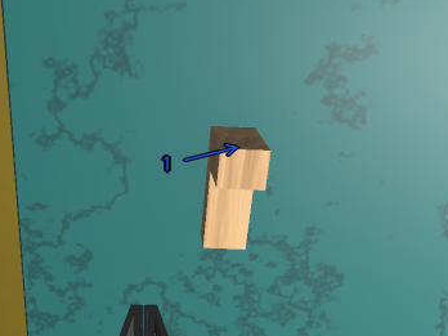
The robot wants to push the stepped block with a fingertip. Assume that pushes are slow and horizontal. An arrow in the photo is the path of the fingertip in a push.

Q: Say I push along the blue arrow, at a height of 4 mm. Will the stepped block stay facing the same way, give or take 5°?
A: No
